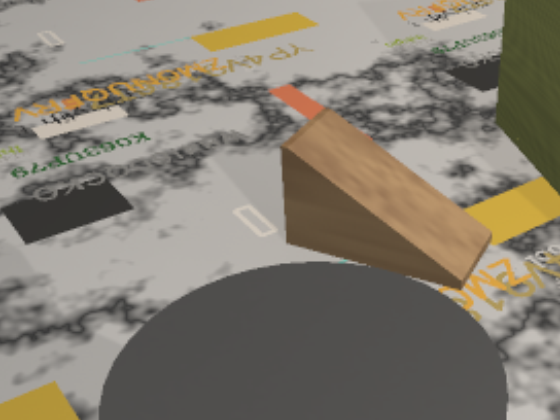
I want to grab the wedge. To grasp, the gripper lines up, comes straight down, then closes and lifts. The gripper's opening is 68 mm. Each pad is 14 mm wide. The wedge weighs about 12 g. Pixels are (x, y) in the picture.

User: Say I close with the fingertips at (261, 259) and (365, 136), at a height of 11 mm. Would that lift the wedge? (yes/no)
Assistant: yes
